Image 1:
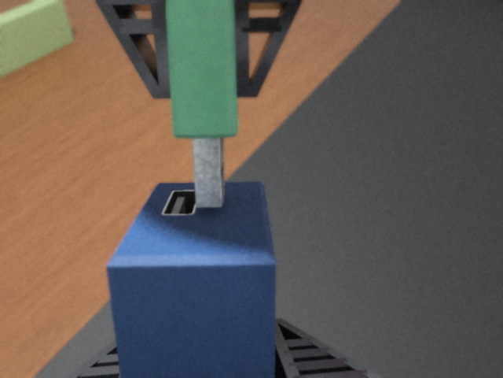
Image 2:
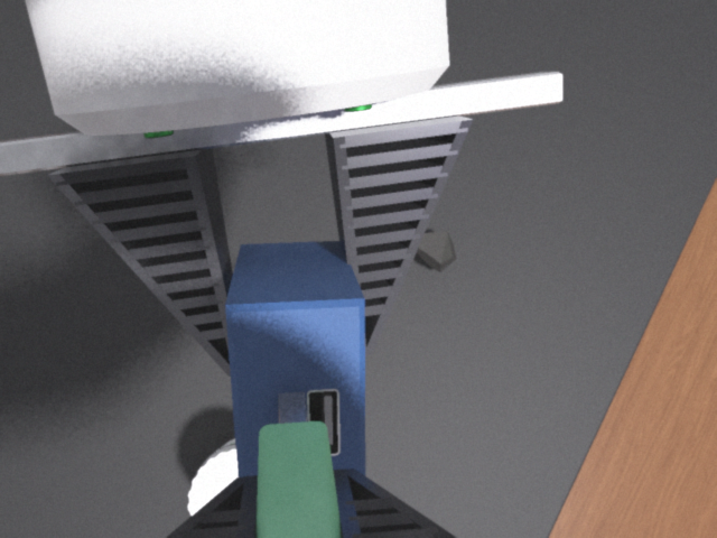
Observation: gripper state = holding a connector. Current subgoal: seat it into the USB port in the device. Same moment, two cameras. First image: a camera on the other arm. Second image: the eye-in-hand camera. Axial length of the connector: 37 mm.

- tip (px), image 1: (211, 199)
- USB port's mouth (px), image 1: (182, 201)
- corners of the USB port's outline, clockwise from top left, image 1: (174, 191), (198, 190), (192, 214), (163, 214)
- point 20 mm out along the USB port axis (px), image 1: (175, 90)
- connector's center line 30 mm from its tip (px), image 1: (204, 23)
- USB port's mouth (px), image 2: (323, 423)
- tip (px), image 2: (292, 421)
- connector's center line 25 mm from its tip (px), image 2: (298, 529)
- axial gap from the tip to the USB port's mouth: 0.7 mm
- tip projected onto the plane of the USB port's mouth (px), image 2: (292, 419)
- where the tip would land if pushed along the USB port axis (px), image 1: (211, 203)
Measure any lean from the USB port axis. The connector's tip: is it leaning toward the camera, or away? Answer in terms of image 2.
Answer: toward
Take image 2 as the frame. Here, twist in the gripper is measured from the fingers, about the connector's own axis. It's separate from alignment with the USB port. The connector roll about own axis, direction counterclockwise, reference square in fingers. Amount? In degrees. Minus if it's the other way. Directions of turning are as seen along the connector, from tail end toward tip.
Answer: 0
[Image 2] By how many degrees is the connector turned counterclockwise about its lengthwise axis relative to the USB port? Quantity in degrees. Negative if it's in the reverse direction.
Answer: 0
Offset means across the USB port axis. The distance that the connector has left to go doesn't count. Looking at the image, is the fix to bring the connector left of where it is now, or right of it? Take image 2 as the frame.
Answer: The fix is to bring it right.
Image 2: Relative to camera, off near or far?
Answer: Near
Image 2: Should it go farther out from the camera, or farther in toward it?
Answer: Farther out from the camera, 1.4 mm.
